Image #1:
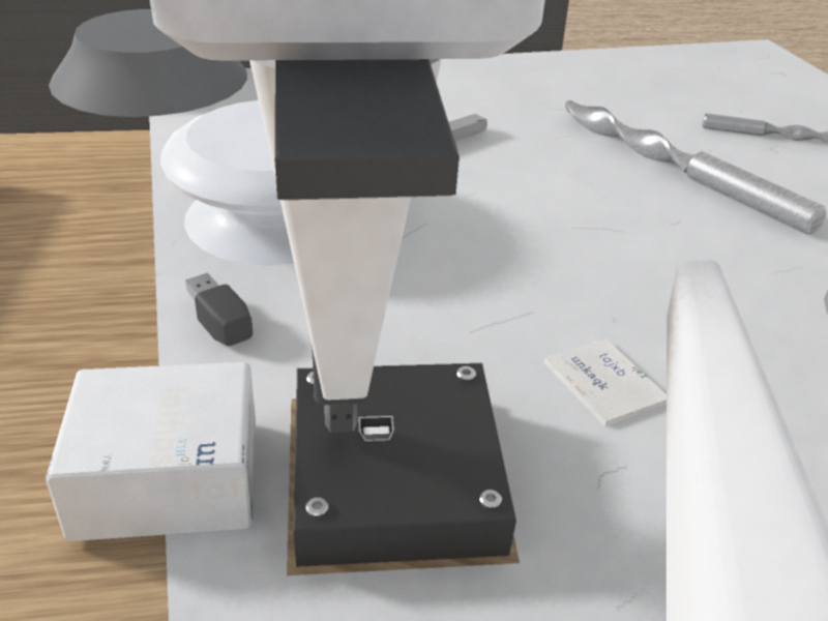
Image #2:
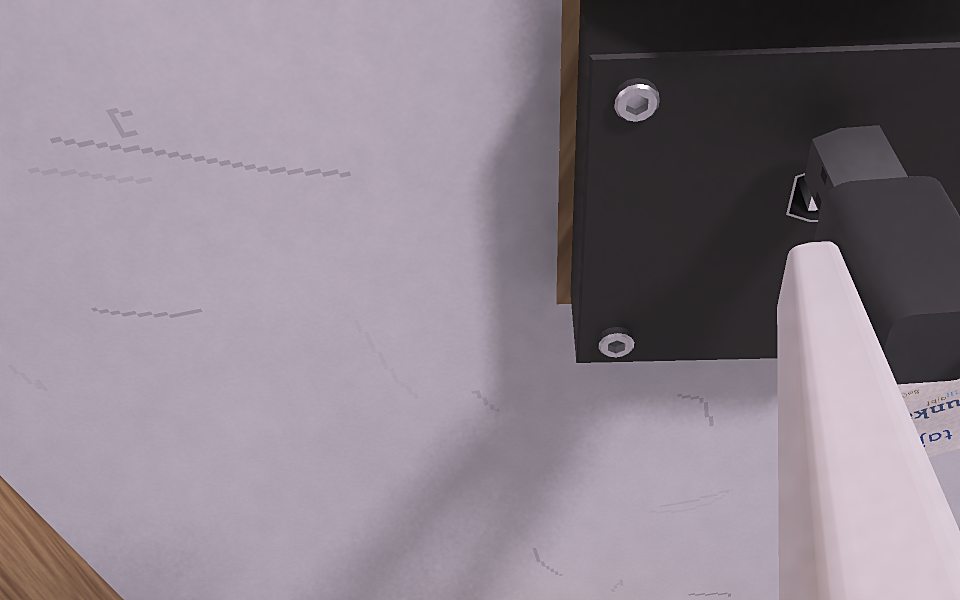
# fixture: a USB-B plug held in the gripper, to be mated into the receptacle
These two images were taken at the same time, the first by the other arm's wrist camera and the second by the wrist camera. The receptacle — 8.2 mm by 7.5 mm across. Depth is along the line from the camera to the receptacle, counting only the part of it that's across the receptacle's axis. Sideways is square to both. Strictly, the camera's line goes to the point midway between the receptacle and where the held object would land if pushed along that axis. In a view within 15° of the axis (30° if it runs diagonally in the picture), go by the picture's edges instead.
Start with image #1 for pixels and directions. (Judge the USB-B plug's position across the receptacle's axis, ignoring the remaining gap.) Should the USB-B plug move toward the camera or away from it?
away
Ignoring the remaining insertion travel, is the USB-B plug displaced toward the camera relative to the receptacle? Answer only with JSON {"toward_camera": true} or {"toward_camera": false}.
{"toward_camera": true}
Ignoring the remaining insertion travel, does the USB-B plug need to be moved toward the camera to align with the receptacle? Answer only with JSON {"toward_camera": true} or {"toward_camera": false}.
{"toward_camera": false}
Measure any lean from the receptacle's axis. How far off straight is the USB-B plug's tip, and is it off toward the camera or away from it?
2°, toward the camera
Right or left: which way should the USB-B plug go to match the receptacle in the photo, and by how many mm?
Right, 9 mm
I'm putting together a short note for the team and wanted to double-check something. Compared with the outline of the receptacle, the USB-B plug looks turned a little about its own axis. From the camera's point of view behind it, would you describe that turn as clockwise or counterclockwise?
Counterclockwise
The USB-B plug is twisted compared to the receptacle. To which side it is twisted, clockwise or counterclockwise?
Counterclockwise
